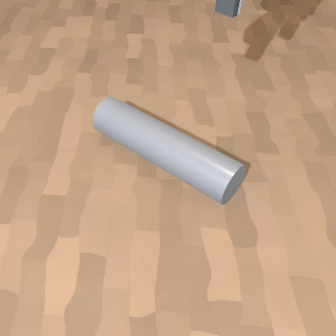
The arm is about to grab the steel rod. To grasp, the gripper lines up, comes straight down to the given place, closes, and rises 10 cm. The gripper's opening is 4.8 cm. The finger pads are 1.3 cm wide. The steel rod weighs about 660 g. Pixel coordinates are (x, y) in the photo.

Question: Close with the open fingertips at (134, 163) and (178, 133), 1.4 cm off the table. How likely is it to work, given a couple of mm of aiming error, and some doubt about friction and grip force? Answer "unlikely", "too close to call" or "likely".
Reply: too close to call
